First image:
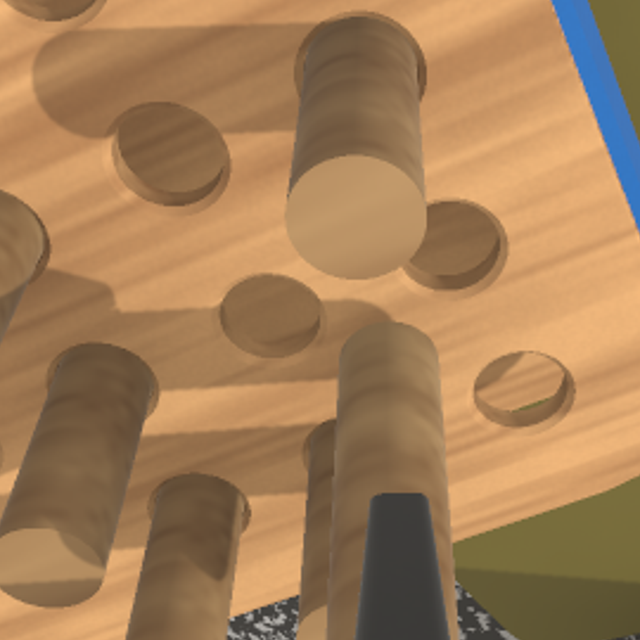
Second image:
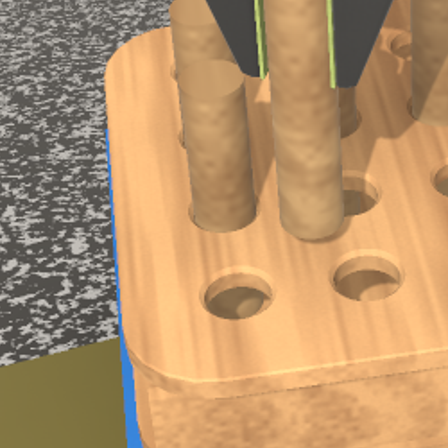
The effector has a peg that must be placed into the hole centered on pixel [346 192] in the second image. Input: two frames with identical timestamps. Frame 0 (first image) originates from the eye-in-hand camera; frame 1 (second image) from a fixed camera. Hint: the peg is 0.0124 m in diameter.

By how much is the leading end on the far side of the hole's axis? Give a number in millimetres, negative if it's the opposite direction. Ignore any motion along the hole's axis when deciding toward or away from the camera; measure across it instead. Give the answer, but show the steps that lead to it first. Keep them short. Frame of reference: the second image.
The second image: leading end at (312, 217), hole at (346, 192)
The first image: leading end at (389, 362), hole at (269, 322)
Let g be the gap along the axis, d the offset away from the second image's camera, and s the offset to the right in the second image
s ≈ -7.0 mm
In the second image it looks -4.5 mm out along the axis: 0.77 g + 0.64 d + 0.01 s = -4.5
In the first image it looks 15.2 mm across the axis (right is positive): -0.88 d - 0.47 s = 15.2
Solving: g = 5.5 mm, d = -13.5 mm
So: -13.5
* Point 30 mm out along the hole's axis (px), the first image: (247, 482)
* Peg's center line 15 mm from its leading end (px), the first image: (390, 440)
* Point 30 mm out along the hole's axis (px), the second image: (340, 71)
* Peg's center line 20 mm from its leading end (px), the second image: (307, 135)
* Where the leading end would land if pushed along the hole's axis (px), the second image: (313, 239)
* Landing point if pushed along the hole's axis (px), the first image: (388, 337)
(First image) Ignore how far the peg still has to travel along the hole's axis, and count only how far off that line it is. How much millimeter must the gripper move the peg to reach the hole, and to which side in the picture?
15.2 mm to the left
